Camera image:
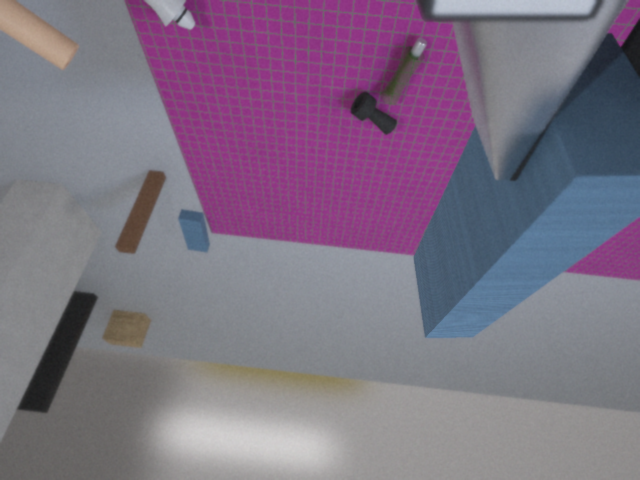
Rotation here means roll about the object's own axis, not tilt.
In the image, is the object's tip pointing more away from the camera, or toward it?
Away
